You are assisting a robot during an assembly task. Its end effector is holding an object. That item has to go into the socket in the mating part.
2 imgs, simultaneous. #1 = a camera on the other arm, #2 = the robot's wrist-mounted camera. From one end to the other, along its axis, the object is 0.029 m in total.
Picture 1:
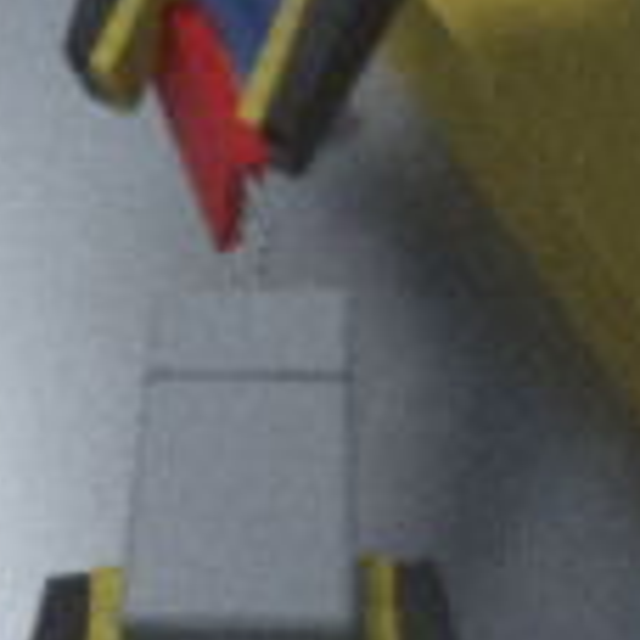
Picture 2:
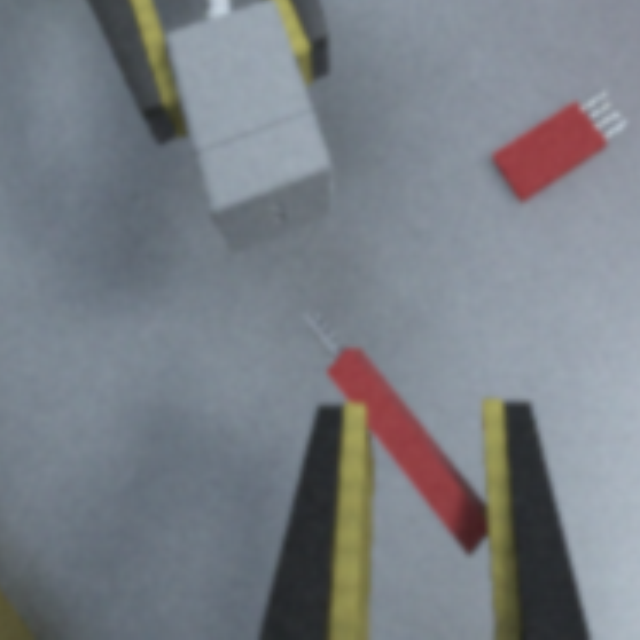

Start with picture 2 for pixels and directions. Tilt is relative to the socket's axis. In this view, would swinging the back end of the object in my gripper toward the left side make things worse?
No
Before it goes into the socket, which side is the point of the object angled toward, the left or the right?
It's angled toward the left.
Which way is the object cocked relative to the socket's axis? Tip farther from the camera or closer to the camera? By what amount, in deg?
0 degrees
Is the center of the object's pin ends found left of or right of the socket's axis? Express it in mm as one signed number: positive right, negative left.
0.1
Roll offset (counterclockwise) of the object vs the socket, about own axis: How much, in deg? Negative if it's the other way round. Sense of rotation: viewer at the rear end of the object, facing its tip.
10
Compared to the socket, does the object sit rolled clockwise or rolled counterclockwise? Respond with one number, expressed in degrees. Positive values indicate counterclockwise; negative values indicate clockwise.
10
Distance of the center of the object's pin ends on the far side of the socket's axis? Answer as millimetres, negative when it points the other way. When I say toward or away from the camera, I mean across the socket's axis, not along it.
1.4
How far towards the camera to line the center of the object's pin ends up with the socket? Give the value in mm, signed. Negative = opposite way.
1.4
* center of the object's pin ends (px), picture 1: (264, 261)
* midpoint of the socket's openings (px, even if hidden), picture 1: (259, 382)
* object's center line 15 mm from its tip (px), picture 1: (212, 135)
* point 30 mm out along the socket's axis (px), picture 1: (273, 94)
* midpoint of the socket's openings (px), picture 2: (278, 214)
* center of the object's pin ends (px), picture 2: (309, 315)
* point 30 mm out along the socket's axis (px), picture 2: (358, 481)
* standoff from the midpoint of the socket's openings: 12.3 mm
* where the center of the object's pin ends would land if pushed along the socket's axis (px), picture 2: (280, 216)
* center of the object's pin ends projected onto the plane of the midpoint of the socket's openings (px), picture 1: (258, 393)
